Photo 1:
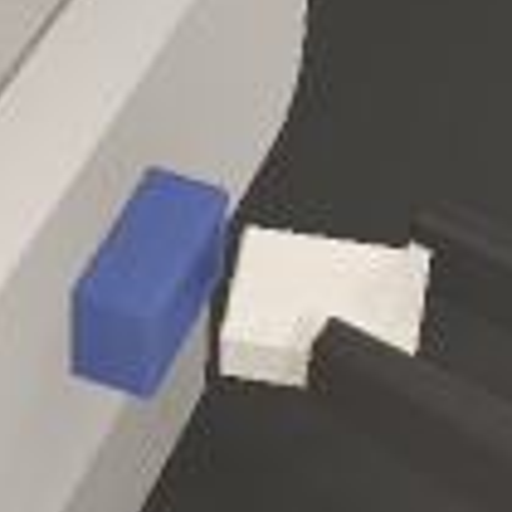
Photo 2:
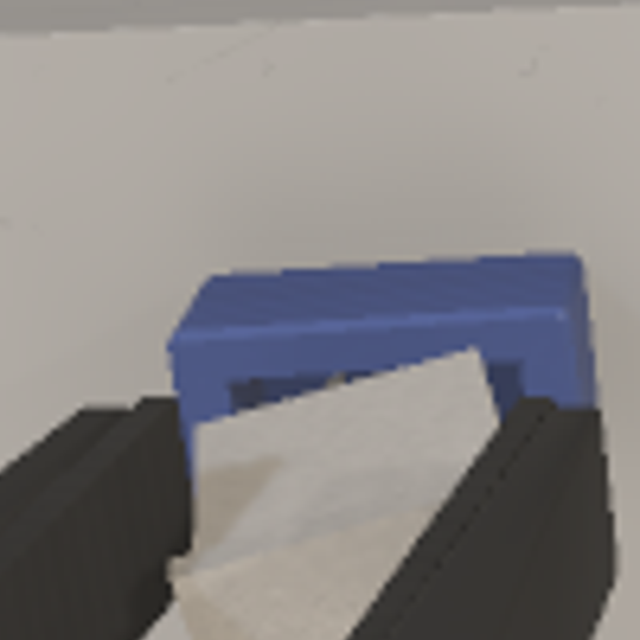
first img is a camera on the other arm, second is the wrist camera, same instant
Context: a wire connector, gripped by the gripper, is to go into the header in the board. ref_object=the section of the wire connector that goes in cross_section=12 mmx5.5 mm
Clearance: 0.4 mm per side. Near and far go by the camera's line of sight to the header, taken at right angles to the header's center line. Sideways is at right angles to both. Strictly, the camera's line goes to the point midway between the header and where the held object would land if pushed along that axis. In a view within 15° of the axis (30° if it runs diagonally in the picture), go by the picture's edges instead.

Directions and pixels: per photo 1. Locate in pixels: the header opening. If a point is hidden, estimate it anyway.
x=191, y=294

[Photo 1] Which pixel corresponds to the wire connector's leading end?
x=231, y=299

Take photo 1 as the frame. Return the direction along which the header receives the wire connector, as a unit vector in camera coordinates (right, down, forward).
[-0.93, -0.30, 0.22]

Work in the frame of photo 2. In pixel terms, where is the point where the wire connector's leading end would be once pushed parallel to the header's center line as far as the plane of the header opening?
x=369, y=403

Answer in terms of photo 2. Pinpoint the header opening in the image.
x=383, y=432

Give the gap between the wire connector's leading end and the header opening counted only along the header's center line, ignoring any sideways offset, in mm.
3.9

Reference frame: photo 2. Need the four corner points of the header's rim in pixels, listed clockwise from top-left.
x=227, y=380, x=520, y=359, x=534, y=483, x=246, y=506

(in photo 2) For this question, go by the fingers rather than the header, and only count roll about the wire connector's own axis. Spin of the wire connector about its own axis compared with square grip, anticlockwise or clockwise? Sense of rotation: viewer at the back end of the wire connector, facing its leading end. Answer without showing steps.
Anticlockwise

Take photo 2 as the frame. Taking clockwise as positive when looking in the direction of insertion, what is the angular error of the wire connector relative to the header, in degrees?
-8.6°

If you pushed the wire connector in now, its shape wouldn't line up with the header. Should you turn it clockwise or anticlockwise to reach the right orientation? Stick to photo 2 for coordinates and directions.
Turn it clockwise.

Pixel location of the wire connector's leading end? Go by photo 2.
x=356, y=438

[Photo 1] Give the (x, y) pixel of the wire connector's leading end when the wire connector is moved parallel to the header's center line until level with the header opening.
x=189, y=285

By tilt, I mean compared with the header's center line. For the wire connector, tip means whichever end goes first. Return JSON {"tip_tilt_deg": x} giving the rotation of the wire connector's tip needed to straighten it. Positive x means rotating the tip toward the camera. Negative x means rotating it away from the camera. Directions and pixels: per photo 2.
{"tip_tilt_deg": 5.6}

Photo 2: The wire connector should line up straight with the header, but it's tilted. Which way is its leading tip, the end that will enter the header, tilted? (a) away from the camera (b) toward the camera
a

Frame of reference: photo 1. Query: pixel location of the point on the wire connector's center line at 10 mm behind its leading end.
x=345, y=316

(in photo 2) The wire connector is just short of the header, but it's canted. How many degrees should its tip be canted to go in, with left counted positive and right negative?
-9.8°

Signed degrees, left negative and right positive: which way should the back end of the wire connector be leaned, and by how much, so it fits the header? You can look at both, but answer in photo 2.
-9.8°

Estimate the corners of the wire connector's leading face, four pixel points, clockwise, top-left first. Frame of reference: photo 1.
x=244, y=225, x=243, y=262, x=218, y=373, x=219, y=337

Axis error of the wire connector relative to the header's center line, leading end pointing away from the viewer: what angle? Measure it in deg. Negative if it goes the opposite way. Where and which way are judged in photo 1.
-6.9

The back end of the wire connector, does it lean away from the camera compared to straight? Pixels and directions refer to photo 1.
Yes
